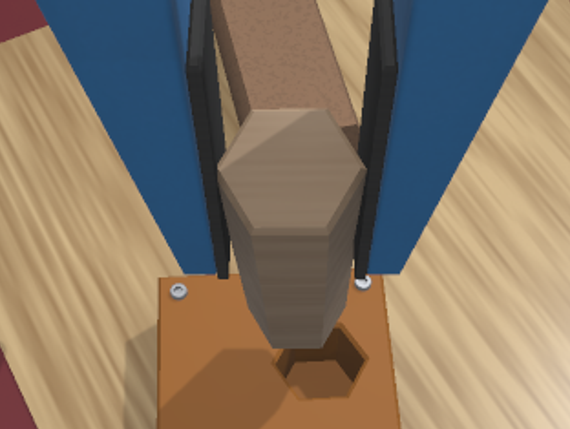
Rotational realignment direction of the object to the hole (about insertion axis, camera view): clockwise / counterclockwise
counterclockwise
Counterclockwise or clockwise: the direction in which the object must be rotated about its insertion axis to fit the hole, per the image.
counterclockwise
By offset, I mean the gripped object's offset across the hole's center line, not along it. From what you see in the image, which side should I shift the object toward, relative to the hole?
The right
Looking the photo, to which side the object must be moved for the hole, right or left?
Right
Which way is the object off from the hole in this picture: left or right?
left
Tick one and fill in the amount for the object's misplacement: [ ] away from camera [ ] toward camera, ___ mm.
Away from camera, 3 mm
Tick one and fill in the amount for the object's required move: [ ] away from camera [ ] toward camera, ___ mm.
Toward camera, 3 mm
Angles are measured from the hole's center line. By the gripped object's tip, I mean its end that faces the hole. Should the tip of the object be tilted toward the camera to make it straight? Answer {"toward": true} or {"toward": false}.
{"toward": true}
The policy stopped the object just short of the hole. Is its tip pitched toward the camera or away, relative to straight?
Its tip is pitched away from the camera.
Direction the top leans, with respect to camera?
Toward the camera.
